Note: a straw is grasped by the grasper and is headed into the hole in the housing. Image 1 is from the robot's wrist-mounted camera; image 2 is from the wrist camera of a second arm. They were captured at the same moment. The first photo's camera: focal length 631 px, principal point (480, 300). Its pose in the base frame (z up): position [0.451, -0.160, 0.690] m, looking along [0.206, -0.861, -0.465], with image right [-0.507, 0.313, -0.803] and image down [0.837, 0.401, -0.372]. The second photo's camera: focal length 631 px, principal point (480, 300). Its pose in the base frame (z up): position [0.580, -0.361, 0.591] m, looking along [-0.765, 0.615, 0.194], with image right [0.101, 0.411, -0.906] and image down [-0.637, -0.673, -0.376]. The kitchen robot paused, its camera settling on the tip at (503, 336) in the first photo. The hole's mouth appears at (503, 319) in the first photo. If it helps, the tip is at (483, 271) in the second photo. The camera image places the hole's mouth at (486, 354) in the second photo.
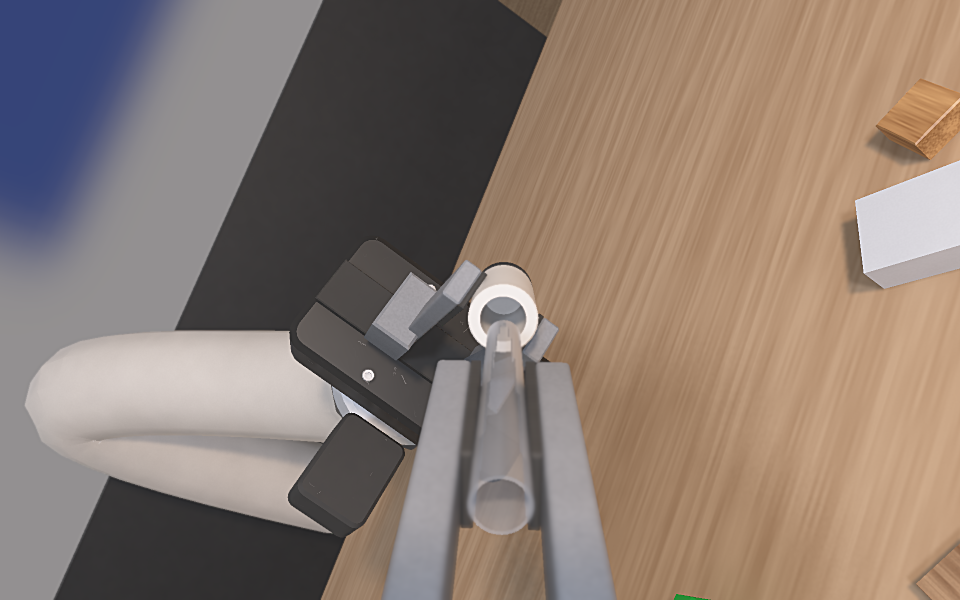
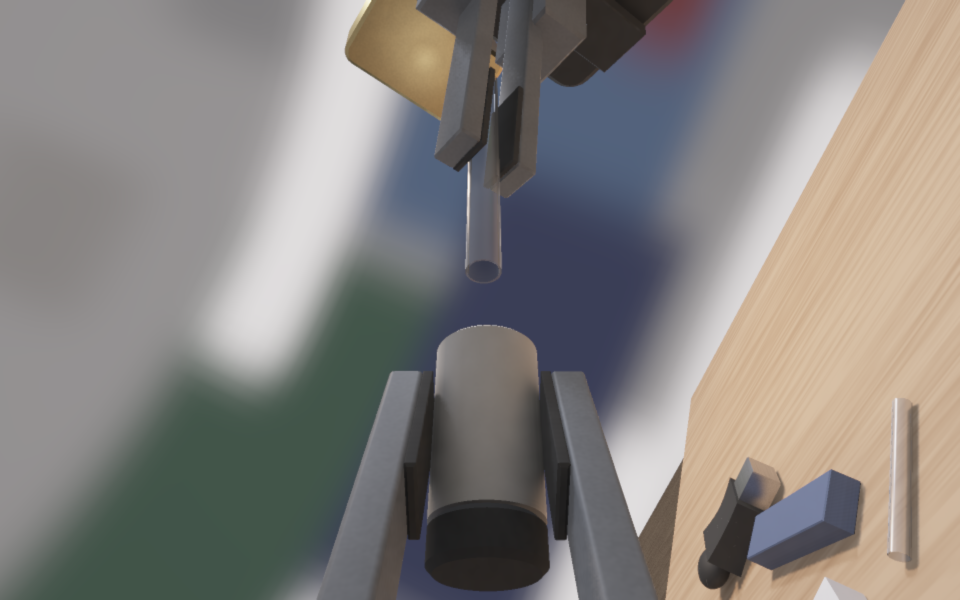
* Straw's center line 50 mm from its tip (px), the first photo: (502, 428)
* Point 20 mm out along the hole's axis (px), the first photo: (502, 340)
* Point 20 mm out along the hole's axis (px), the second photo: (486, 272)
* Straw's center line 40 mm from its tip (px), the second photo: (483, 151)
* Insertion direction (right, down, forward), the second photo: [-0.01, 0.77, -0.64]
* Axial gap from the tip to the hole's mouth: 21.5 mm
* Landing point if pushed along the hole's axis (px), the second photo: (483, 358)
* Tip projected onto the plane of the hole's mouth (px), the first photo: (504, 313)
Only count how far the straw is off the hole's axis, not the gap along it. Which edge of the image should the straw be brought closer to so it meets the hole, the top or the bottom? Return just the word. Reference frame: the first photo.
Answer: bottom
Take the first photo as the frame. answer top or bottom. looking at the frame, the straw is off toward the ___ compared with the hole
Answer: top
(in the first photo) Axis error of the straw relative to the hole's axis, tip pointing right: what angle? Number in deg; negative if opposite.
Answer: 0
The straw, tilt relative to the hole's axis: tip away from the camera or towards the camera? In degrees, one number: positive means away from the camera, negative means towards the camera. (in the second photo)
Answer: 0
